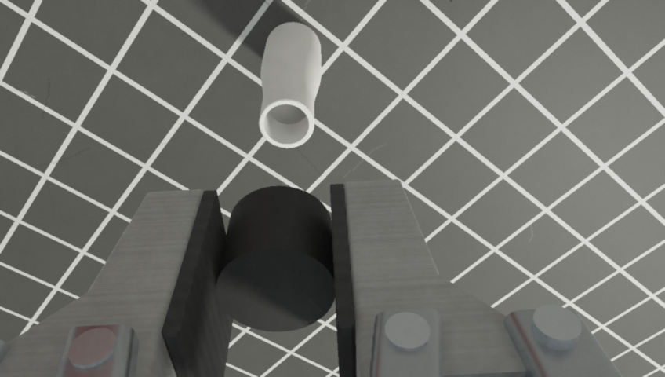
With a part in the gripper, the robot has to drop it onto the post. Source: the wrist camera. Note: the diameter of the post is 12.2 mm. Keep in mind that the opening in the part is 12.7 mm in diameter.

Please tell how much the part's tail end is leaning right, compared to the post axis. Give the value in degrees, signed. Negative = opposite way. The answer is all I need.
0
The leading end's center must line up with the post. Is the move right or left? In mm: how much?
left, 0.6 mm
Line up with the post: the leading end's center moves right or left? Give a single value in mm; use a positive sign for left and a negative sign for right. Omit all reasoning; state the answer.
0.6
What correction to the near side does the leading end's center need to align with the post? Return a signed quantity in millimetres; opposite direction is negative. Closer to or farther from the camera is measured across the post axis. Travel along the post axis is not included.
1.9
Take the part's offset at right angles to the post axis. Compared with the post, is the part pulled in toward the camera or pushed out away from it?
Pushed out
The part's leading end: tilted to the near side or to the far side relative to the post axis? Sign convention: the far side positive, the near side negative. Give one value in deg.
0
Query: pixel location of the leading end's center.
(280, 226)
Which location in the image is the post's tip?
(286, 124)
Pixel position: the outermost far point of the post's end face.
(284, 148)
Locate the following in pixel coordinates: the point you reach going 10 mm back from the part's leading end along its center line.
(278, 268)
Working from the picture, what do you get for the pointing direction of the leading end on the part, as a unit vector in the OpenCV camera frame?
[-0.04, -0.57, 0.82]
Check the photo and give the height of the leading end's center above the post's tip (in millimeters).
32.9 mm
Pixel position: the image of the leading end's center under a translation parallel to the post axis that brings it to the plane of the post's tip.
(288, 132)
